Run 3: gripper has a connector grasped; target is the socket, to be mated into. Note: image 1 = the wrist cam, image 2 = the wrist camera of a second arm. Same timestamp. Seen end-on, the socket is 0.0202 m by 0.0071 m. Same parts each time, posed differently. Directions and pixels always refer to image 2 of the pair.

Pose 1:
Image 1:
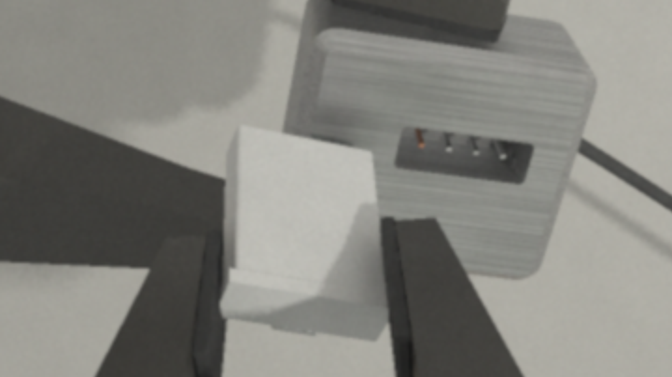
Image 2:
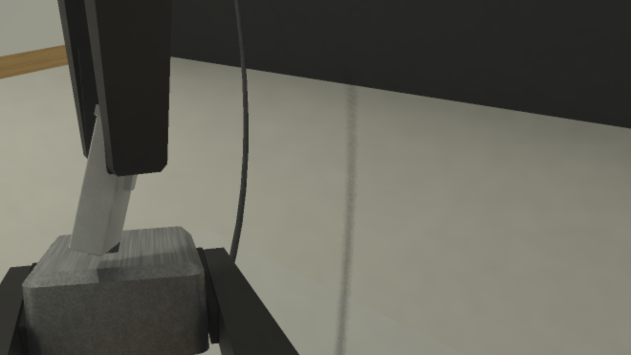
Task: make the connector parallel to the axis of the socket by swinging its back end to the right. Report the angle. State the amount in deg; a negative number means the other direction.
-17
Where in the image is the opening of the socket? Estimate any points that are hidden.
[105, 243]

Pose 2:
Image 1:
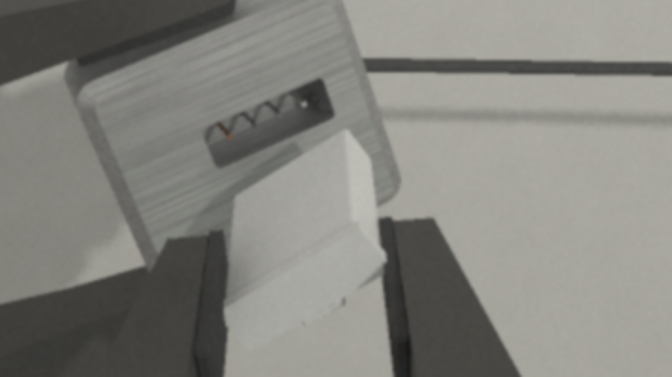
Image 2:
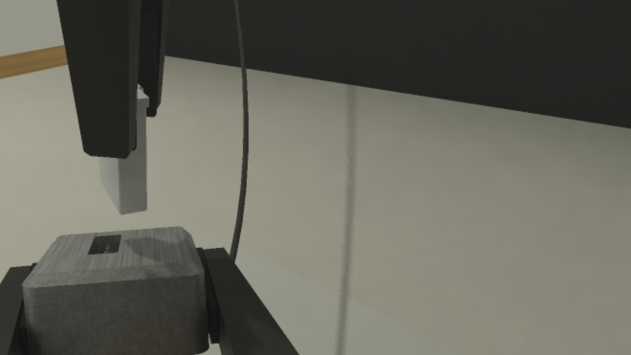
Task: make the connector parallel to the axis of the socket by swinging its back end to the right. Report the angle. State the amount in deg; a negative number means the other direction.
-2
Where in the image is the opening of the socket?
[105, 243]

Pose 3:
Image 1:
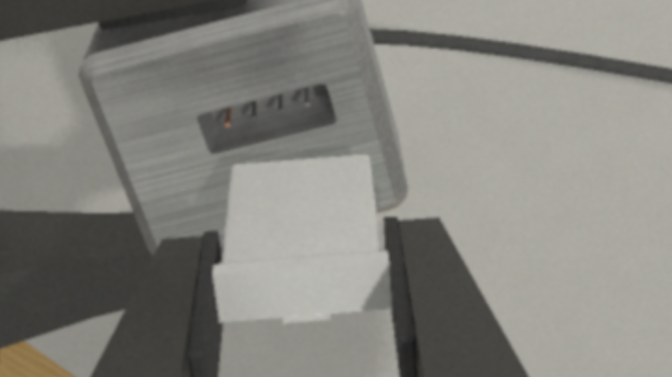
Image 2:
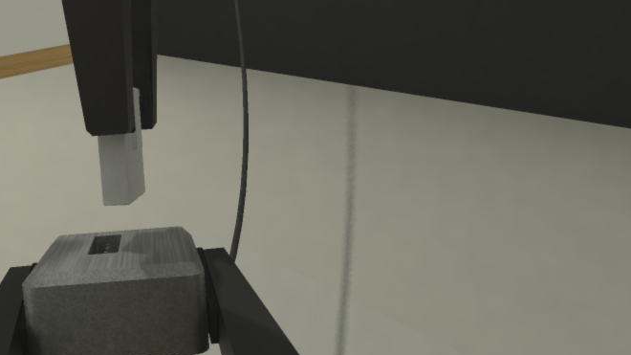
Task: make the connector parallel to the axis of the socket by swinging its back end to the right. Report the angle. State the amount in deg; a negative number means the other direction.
0
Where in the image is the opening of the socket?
[105, 243]

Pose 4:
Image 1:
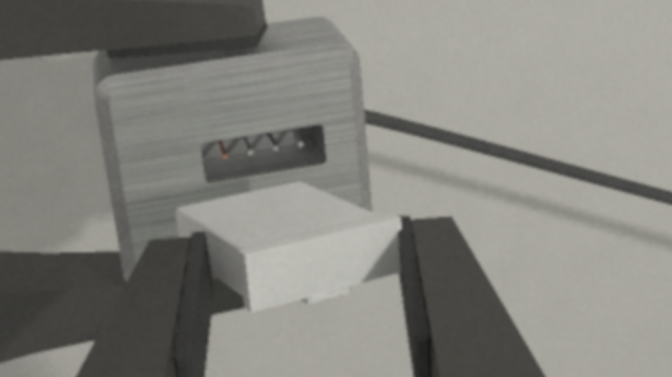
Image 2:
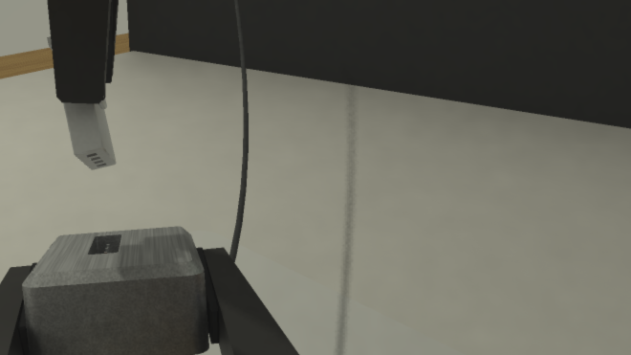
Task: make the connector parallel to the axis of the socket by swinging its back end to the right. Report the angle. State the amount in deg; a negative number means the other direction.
7
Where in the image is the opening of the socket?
[105, 243]
